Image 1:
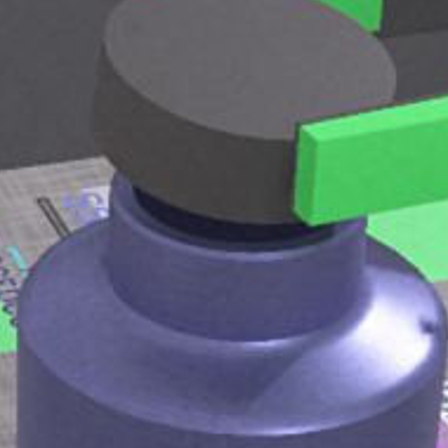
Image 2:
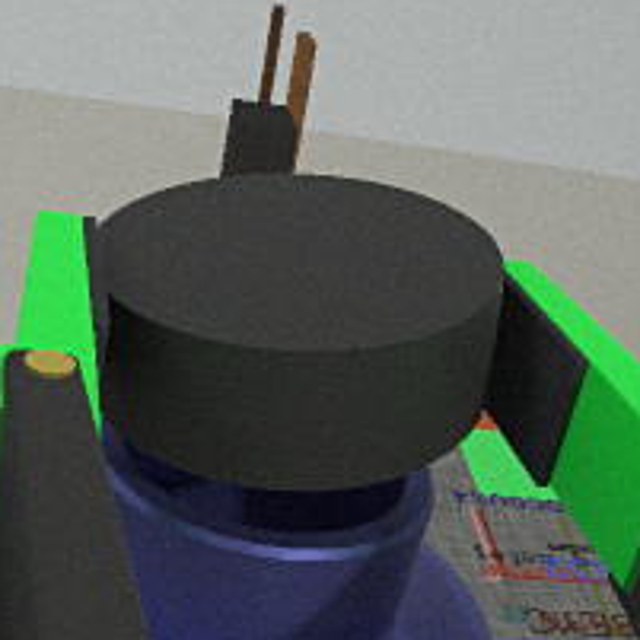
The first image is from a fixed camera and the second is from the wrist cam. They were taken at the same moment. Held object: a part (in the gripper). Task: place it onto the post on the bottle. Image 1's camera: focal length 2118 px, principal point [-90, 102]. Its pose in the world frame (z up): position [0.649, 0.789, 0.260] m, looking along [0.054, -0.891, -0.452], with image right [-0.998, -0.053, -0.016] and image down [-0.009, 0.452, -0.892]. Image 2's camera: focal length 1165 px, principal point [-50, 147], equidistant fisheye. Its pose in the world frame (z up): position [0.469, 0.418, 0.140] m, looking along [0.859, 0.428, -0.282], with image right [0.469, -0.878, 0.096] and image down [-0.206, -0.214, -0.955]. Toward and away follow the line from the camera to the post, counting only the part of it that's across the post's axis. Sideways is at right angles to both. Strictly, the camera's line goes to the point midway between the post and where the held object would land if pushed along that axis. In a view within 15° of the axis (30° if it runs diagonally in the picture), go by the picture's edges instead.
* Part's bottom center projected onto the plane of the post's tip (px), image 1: [228, 188]
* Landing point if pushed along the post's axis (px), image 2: [272, 445]
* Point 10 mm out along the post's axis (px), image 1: [241, 142]
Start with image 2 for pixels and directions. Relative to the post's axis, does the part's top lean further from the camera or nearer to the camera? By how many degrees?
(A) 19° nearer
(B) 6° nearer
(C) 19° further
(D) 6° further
B
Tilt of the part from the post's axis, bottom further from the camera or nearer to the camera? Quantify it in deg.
6° further
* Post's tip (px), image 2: [265, 450]
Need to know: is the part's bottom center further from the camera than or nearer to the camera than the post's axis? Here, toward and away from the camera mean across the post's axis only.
Further
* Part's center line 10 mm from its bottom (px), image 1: [240, 93]
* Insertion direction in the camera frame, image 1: [0.02, 0.89, 0.45]
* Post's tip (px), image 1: [238, 189]
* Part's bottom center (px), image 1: [231, 137]
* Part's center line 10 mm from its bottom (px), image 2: [293, 308]
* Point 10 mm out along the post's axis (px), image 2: [281, 385]
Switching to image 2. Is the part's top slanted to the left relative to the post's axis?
Yes
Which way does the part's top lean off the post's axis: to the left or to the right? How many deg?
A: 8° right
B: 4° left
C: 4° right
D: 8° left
D
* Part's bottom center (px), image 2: [289, 374]
